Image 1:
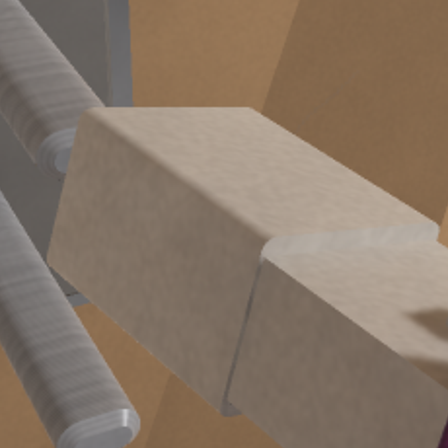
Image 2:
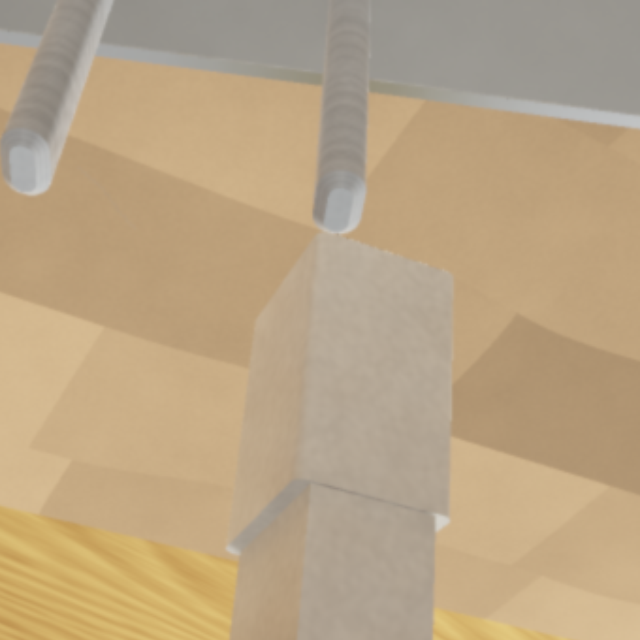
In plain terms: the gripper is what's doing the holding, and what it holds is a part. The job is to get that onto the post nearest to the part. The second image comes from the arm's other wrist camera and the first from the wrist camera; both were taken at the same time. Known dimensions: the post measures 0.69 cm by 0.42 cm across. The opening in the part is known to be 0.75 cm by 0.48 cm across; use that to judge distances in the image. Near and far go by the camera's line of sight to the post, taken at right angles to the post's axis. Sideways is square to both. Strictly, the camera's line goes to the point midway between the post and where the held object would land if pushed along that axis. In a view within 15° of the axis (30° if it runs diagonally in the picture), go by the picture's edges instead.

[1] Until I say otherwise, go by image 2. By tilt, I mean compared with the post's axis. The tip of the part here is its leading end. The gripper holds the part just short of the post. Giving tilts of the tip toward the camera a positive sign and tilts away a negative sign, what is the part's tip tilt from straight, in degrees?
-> +11°

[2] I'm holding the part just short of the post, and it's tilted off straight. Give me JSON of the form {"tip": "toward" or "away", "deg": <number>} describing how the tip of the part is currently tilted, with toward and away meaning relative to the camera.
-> {"tip": "toward", "deg": 11}

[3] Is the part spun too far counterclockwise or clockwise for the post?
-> Clockwise

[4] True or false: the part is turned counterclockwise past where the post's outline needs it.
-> False

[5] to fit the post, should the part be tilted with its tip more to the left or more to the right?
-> left

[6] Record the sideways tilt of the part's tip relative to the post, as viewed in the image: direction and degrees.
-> Right, 2°

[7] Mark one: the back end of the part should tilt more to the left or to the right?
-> right

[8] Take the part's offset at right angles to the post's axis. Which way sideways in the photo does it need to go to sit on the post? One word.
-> left

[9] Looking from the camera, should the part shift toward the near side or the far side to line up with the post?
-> Near side

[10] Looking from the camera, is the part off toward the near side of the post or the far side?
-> Far side

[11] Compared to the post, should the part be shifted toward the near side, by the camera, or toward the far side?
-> Toward the near side, 2.2 mm.
